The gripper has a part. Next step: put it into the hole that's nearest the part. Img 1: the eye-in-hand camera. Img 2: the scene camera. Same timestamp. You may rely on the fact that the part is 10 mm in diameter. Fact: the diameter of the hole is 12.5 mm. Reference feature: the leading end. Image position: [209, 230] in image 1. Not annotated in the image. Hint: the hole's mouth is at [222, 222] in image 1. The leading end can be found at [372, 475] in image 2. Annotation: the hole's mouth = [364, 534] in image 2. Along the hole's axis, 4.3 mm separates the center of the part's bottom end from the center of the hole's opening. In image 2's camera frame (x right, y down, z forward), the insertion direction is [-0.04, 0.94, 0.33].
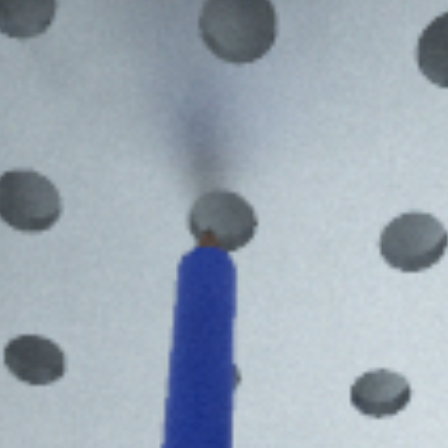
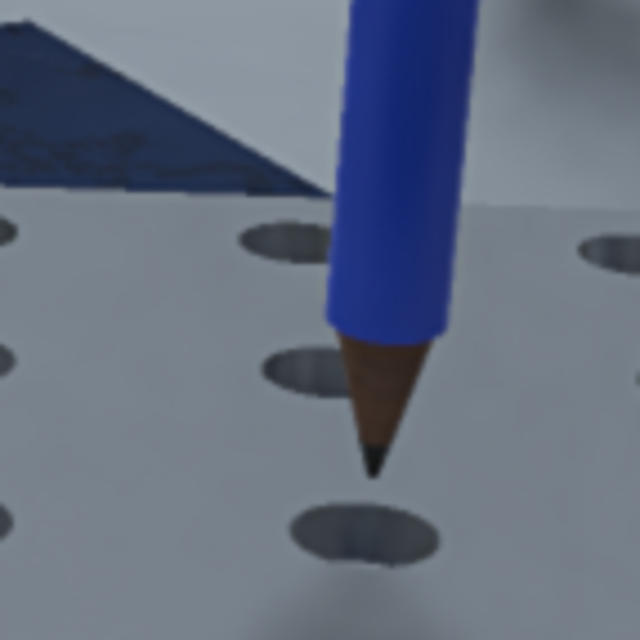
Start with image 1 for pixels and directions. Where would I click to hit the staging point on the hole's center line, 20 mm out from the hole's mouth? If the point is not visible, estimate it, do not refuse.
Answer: [216, 281]
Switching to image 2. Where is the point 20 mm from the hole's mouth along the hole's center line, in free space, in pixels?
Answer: [383, 307]
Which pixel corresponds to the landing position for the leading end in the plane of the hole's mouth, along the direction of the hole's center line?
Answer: [368, 523]
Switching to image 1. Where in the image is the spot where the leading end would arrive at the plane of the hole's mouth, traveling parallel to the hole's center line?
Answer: [210, 218]
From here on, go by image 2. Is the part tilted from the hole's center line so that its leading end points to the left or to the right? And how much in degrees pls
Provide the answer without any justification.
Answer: 0°
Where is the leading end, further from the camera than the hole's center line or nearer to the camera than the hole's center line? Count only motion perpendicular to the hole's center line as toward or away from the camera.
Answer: Further
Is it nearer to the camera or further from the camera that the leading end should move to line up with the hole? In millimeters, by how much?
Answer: Nearer, 2.2 mm
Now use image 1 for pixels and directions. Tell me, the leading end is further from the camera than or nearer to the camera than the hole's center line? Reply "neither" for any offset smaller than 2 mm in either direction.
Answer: neither
